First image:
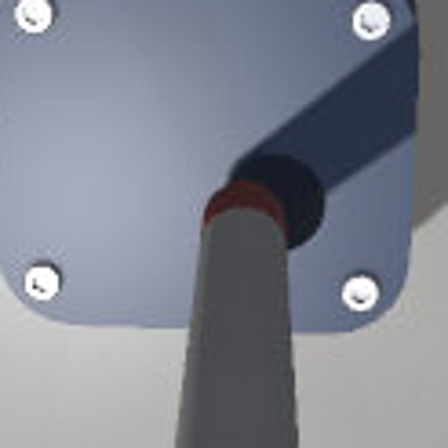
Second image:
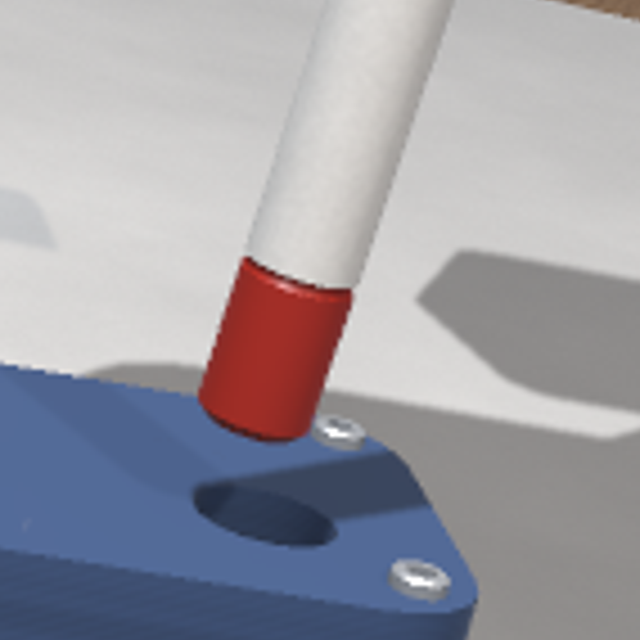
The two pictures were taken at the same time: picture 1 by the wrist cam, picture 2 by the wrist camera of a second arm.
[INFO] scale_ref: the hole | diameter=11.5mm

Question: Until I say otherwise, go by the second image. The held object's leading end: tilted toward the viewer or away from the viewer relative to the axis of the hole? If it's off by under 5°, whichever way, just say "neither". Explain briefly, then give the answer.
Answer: If it were straight, the held object would be seen about 72° from end-on
It's seen about 73° from end-on
Its tail end leans 73 - 72 = 1° away from the viewer, so its leading end points toward the viewer
Answer: neither
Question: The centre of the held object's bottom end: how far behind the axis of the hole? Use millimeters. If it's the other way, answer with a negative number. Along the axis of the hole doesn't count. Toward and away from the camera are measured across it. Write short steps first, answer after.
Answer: The second image: leading end at (249, 424), hole at (264, 516)
The first image: leading end at (243, 219), hole at (275, 203)
Let g be the gap along the axis, d the offset away from the second image's camera, and s the offset to the right in the second image
s ≈ -2.8 mm
In the second image it looks 6.5 mm out along the axis: 0.94 g + 0.34 d = 6.5
In the first image it looks 2.6 mm out along the axis: 0.23 g - 0.97 d - 0.01 s = 2.6
Solving: g = 7.3 mm, d = -0.9 mm
Answer: -0.9
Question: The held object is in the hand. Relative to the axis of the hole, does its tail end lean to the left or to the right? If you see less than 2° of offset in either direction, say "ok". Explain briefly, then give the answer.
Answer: Leading end at (249, 424)
30 mm back along its center line: (370, 59)
If it were straight, that would be at (340, 53)
The difference has a component of 30.5 px to the right
At about 13.53 px/mm, that's 30.5 / 13.53 = 2.3 mm
Its tail end leans asin(2.3 / 30) = 4° that way, so its leading end points to the left
Answer: Right
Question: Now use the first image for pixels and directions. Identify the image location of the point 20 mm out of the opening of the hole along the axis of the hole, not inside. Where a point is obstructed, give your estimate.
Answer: (262, 247)
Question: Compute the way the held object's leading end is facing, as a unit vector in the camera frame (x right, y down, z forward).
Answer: [0.02, -0.36, 0.93]
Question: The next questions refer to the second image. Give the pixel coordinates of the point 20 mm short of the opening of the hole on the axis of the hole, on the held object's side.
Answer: (324, 275)
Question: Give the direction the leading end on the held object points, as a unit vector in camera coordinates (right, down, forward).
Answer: [-0.27, 0.93, 0.27]
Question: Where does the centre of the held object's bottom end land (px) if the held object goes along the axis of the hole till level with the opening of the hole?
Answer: (228, 511)
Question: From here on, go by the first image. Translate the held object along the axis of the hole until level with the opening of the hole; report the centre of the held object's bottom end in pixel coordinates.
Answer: (249, 204)
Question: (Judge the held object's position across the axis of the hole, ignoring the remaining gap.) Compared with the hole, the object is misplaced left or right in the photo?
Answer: Left
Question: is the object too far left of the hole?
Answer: yes
